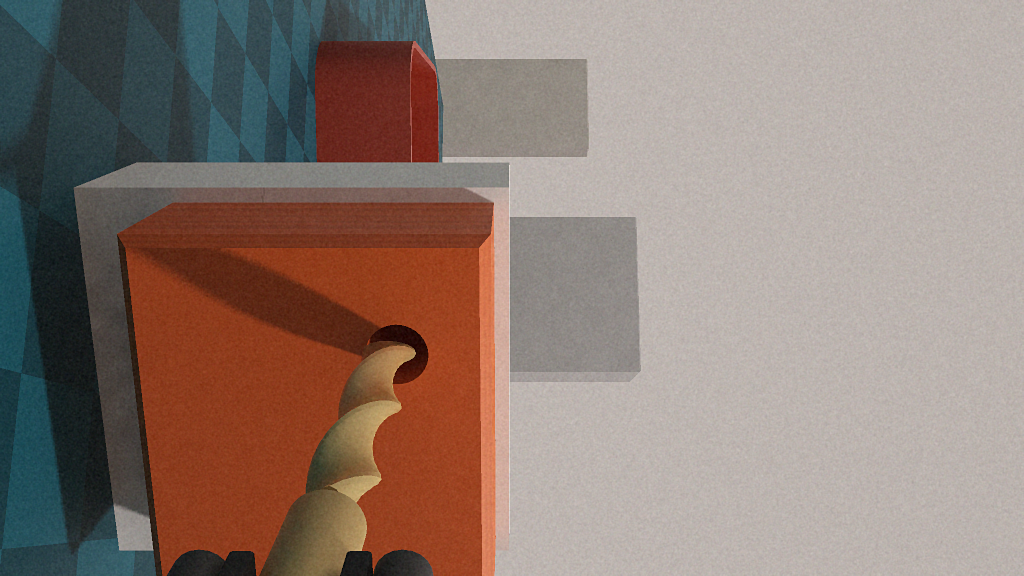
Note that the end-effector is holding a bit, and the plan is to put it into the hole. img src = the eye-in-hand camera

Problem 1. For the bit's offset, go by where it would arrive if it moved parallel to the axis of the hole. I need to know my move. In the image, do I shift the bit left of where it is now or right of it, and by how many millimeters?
Right of it, 1.1 mm
